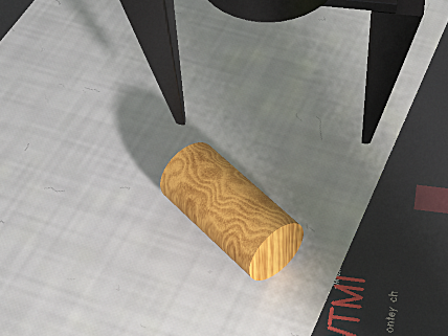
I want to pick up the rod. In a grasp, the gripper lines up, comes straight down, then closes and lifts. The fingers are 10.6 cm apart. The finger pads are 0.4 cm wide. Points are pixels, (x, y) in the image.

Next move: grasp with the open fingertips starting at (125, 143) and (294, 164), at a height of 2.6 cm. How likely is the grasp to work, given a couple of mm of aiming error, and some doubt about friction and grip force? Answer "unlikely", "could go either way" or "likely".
unlikely
